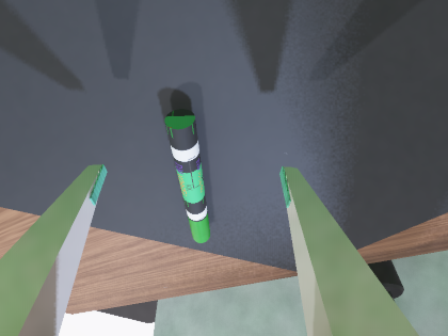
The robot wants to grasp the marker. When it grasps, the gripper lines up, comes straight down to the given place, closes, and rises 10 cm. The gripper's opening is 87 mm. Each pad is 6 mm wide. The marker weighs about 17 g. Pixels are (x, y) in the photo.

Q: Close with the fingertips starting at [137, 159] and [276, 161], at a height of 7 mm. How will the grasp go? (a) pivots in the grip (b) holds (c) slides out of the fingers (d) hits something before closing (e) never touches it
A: b
